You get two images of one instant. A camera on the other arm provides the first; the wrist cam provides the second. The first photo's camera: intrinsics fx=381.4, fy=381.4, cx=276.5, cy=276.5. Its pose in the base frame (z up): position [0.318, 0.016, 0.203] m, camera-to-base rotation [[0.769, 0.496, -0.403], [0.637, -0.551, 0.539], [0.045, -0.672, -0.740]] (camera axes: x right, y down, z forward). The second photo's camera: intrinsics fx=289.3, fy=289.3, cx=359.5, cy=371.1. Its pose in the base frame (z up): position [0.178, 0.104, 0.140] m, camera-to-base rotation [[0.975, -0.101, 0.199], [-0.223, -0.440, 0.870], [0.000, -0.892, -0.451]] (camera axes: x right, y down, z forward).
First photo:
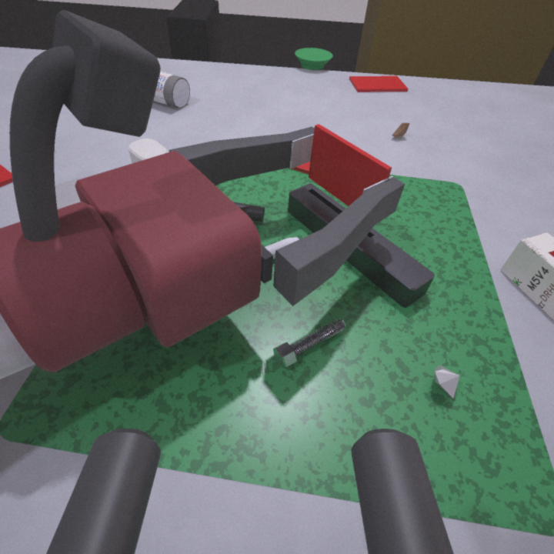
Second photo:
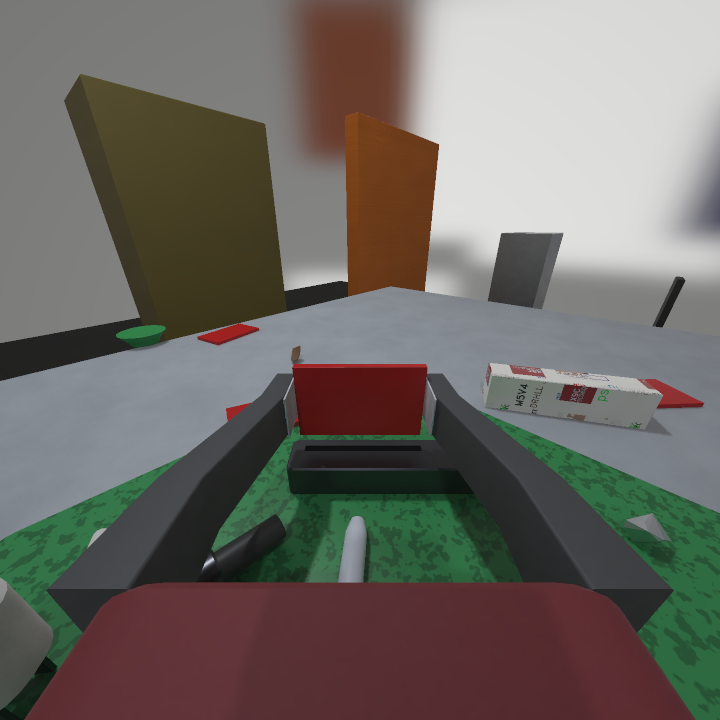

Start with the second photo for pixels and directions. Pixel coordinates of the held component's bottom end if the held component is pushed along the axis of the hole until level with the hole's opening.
(360, 448)
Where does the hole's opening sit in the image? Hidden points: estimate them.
(363, 448)
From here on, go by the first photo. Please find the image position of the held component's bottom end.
(340, 198)
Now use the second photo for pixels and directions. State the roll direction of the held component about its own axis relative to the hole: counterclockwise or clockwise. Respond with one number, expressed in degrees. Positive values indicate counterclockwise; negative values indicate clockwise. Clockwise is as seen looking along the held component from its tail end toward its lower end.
0
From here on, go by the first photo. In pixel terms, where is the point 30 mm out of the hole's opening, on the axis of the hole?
(346, 178)
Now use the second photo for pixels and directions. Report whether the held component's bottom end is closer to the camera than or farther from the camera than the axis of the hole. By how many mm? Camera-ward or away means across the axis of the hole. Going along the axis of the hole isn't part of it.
0 mm
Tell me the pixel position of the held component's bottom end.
(360, 432)
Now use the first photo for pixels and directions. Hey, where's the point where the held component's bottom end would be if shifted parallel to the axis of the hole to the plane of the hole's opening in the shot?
(337, 210)
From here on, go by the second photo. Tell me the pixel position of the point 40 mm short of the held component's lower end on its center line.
(359, 372)
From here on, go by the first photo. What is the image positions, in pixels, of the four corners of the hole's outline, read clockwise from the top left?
(307, 190), (312, 188), (374, 235), (370, 237)
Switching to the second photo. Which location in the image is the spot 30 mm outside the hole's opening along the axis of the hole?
(363, 406)
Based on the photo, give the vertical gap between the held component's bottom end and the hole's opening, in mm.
12 mm
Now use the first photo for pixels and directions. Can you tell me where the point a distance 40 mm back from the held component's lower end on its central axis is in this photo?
(349, 150)
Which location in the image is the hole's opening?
(339, 211)
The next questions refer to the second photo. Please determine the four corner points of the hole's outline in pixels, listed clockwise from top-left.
(305, 445), (420, 445), (422, 450), (304, 450)
